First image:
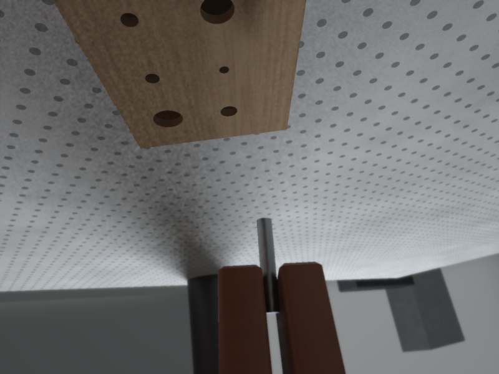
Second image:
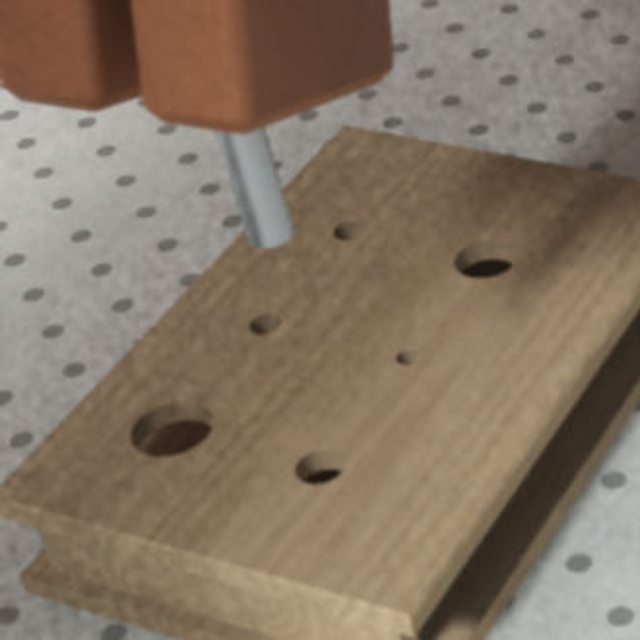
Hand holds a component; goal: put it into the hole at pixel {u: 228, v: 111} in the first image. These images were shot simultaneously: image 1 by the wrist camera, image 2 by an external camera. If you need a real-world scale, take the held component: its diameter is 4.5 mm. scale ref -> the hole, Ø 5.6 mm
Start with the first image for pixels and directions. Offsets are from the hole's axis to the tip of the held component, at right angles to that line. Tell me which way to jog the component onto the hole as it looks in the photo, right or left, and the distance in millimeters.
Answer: Left, 5.8 millimeters

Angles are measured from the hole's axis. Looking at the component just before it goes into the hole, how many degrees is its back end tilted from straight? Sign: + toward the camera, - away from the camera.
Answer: +2°

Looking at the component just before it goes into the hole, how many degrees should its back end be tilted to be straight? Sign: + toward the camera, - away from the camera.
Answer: -2°

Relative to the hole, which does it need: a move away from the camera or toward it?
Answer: toward

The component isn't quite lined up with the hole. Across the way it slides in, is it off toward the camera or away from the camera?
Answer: away

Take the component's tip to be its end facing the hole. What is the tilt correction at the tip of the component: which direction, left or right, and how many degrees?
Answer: Left, 4°

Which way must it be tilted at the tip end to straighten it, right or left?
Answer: left

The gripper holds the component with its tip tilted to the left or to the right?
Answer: The tip is tilted to the right.
